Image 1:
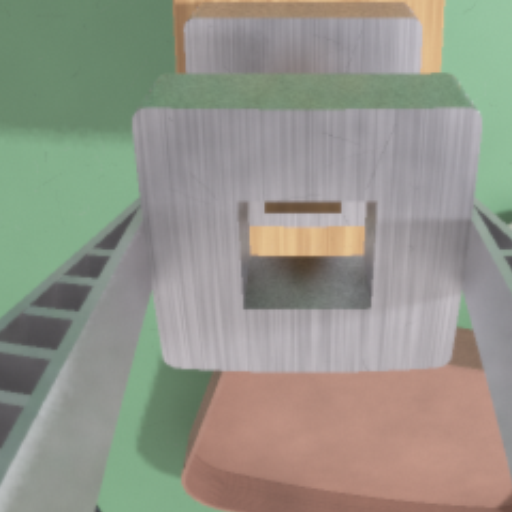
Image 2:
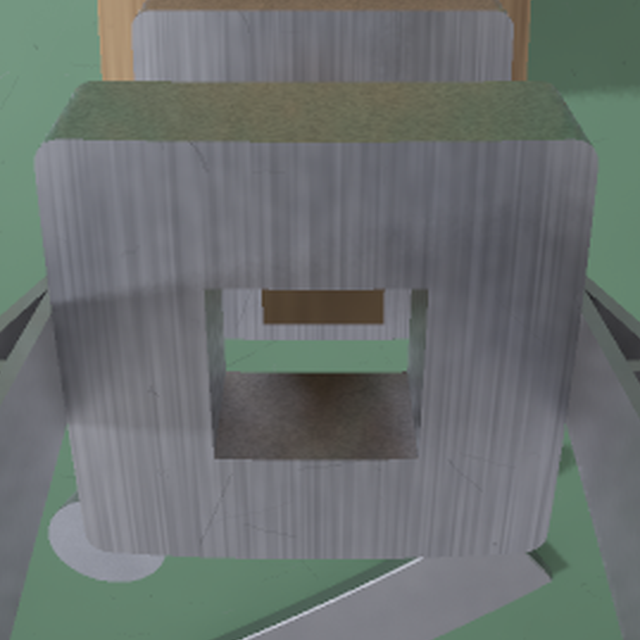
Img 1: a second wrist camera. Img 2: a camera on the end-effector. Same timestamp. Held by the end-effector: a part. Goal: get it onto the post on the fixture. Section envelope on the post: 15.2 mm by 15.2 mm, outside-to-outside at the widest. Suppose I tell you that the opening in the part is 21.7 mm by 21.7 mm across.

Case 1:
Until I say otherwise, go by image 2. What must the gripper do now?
It's lined up and straight, so guide it straight on.

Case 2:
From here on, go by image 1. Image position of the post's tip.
[302, 180]

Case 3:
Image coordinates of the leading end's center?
[307, 208]

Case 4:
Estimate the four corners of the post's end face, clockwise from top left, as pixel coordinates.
[262, 145], [342, 145], [340, 213], [264, 213]

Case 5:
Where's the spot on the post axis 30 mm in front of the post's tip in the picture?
[301, 271]

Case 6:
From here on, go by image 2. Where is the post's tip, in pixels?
[323, 273]

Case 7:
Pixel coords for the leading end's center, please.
[316, 296]

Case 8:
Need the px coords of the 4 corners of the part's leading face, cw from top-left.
[70, 79], [562, 79], [522, 463], [110, 463]

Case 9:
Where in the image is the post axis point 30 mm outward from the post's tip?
[324, 423]

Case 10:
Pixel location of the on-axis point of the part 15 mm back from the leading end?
[316, 371]

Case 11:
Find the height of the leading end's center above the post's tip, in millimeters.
8 mm

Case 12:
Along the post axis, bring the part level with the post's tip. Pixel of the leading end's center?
[316, 262]

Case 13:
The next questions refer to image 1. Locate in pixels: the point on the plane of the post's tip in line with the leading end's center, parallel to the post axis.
[307, 187]

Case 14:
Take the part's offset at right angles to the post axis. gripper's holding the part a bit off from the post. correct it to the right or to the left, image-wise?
to the left

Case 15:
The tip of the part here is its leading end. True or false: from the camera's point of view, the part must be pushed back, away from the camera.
False
